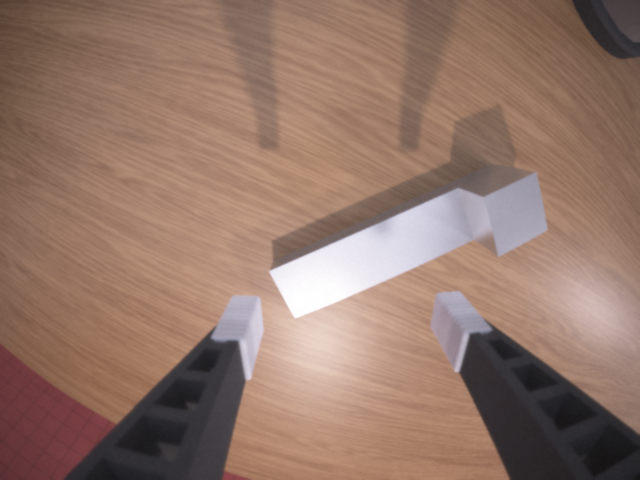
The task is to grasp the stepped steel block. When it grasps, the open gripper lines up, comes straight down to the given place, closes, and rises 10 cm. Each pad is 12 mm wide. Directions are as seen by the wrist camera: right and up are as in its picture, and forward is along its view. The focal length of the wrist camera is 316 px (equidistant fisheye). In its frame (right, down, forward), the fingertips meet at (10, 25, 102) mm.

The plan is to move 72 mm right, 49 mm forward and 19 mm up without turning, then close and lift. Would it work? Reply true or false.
false

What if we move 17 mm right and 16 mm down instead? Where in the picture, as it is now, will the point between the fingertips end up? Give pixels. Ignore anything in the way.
(398, 358)

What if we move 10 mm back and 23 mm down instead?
(350, 390)
